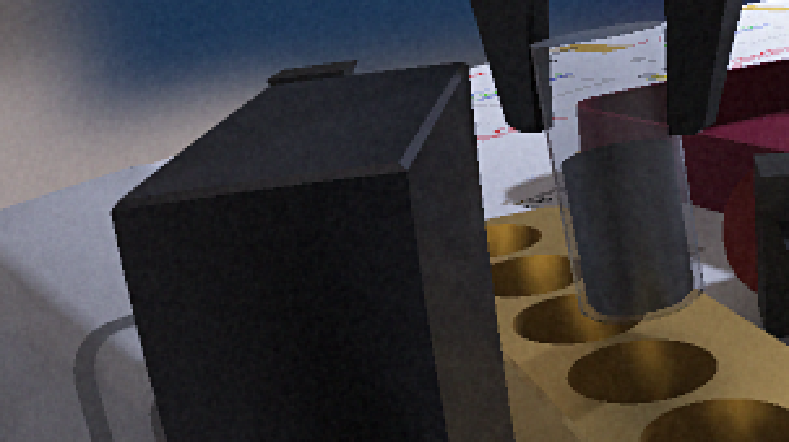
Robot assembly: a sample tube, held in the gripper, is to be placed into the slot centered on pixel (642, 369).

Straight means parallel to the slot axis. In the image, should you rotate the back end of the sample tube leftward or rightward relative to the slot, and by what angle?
Rightward, 6°
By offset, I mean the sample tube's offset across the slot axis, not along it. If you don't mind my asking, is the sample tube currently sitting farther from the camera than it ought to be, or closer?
farther
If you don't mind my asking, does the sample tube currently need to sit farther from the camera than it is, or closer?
closer
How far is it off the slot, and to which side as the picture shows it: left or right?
1.1 mm to the right
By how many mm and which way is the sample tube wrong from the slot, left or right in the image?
1.1 mm right
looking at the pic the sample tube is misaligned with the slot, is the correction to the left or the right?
to the left
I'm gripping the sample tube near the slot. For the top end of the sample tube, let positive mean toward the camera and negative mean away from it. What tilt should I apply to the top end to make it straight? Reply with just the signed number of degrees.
3
